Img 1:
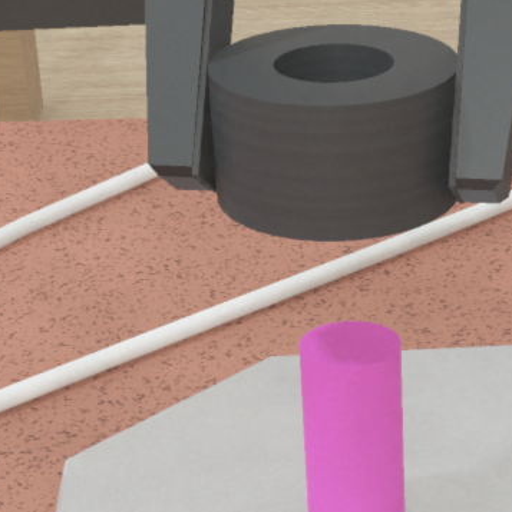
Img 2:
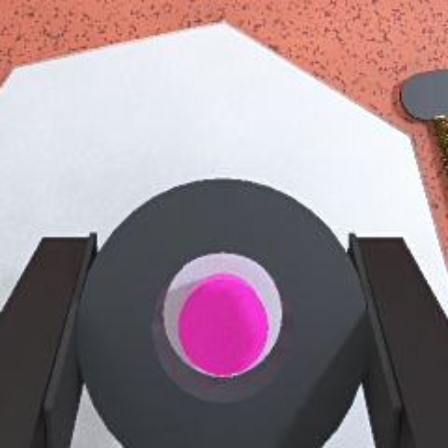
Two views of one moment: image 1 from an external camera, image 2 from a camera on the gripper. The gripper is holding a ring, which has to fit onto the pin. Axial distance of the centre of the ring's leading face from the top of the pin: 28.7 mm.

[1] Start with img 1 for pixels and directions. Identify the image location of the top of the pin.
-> [350, 343]
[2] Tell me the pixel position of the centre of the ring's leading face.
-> [339, 193]
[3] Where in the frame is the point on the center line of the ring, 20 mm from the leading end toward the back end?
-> [334, 69]
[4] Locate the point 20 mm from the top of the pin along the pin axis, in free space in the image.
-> [345, 232]
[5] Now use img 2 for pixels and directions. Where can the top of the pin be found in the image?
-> [223, 326]
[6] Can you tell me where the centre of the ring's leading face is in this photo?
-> [222, 312]
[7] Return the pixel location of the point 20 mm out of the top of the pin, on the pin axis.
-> [223, 338]
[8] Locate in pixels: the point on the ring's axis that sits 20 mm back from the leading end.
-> [222, 325]
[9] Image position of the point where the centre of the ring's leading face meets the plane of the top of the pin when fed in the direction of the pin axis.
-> [222, 300]
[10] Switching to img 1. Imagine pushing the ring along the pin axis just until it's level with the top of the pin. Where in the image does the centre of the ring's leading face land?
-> [345, 356]
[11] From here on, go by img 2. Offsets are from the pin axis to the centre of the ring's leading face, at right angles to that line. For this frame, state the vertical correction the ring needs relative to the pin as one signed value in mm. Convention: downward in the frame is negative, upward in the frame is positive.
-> -4.7 mm
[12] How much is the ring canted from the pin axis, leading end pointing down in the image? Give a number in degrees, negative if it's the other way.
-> 0
